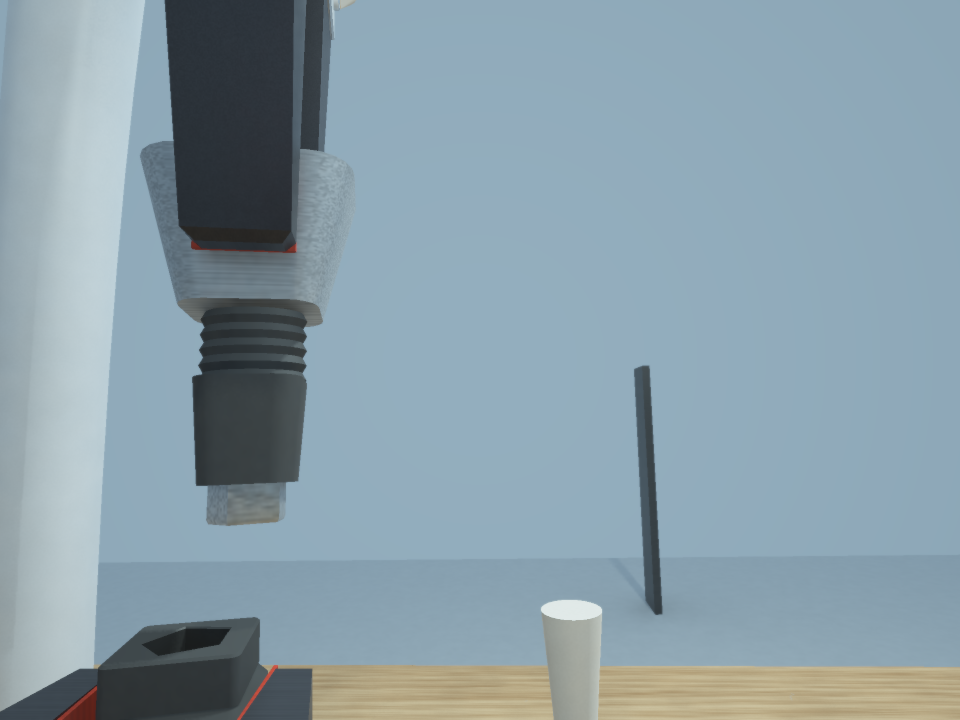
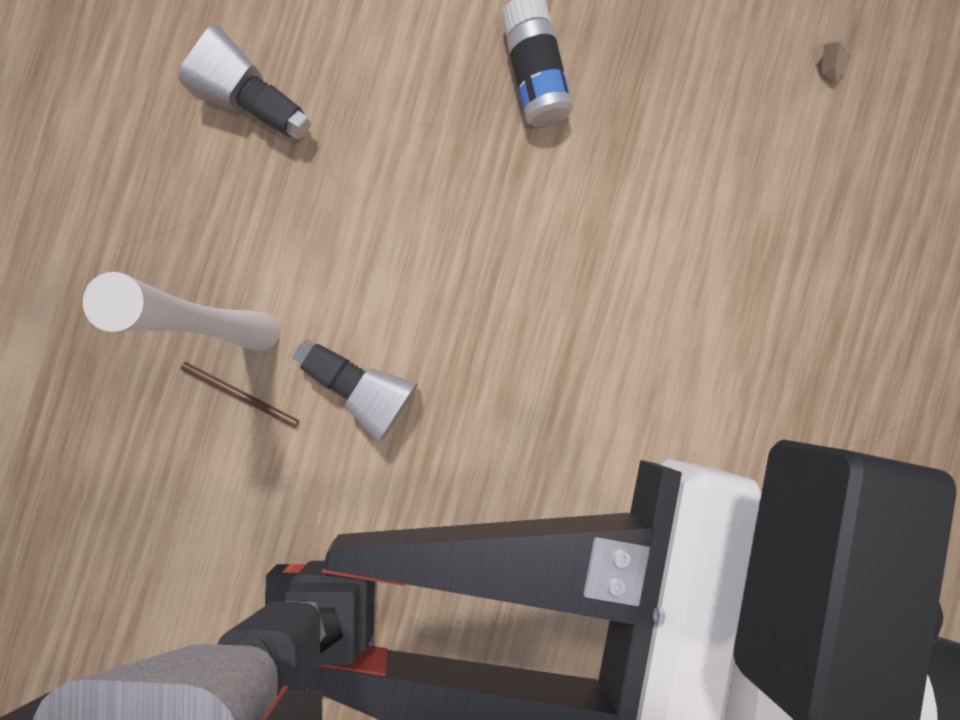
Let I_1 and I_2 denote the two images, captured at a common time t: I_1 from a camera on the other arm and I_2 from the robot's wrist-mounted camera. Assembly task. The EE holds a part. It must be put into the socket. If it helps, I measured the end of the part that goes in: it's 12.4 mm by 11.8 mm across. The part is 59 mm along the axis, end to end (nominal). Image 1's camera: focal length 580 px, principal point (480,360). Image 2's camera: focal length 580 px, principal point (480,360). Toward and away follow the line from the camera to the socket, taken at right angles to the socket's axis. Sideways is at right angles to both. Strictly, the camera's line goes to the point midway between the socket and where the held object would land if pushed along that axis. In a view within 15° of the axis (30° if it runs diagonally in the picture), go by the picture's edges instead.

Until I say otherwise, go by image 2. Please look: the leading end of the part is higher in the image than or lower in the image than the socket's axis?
Higher
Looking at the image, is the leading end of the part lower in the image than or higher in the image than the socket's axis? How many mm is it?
Higher, 8.8 mm
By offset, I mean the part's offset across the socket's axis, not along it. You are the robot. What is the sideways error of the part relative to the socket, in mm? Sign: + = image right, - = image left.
+0.7 mm
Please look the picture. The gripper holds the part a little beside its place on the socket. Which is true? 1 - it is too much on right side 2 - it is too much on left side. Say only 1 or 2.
1
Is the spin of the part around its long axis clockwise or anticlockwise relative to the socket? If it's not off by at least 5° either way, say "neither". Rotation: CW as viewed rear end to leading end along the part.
neither
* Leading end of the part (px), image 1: (248,522)
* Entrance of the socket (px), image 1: (187,638)
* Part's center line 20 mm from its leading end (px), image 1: (252,401)
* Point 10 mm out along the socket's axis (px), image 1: (190,573)
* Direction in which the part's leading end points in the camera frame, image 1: [0.04, 0.98, -0.18]
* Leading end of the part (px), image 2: (300,623)
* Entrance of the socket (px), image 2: (318,629)
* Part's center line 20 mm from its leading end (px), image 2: (262,666)
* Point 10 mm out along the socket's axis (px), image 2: (307,646)
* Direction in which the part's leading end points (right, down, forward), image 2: [0.07, 0.03, 1.00]
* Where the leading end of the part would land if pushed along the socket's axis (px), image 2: (321,595)
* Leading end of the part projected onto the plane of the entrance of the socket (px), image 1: (245,635)
